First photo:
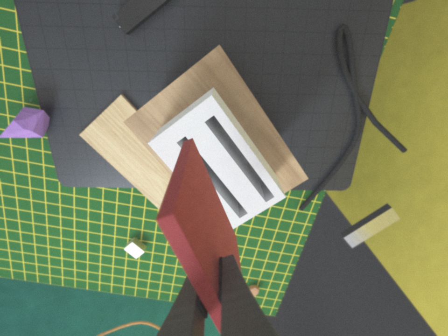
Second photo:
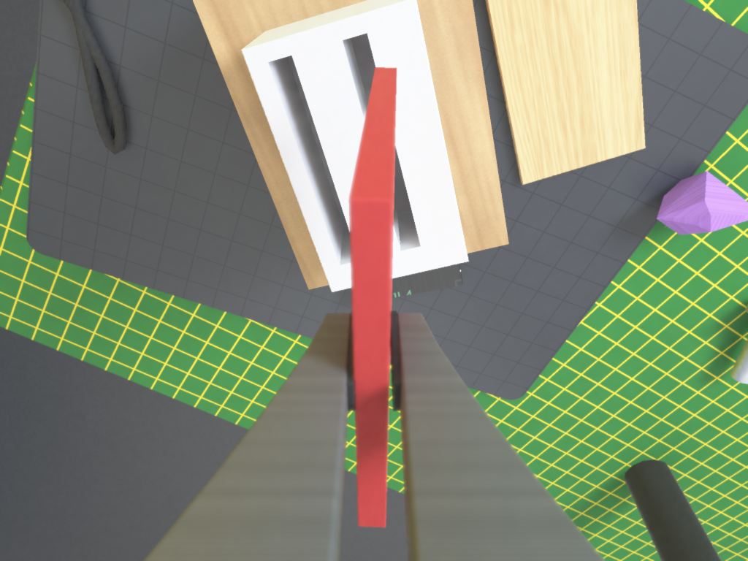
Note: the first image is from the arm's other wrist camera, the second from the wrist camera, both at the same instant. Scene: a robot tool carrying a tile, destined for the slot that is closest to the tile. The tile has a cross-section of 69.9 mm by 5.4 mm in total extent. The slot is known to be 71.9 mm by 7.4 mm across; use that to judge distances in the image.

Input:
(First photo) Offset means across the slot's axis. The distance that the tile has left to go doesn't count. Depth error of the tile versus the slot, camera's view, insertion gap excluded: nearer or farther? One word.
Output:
nearer
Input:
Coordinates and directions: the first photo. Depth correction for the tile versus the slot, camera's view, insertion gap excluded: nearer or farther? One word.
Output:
farther
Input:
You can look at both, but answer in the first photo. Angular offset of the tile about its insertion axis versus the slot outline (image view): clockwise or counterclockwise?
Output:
clockwise
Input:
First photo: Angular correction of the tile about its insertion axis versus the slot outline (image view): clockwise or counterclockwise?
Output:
counterclockwise
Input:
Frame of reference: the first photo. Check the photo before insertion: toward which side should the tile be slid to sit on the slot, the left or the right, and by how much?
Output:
The right, 1.0 mm
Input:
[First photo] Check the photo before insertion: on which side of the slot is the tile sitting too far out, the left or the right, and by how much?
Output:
The left, 1.0 mm
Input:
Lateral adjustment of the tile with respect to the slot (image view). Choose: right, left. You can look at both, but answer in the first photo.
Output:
Right
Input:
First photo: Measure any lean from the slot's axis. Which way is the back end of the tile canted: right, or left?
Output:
It's canted right.
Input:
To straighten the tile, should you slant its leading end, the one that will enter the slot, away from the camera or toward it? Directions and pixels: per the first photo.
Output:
toward
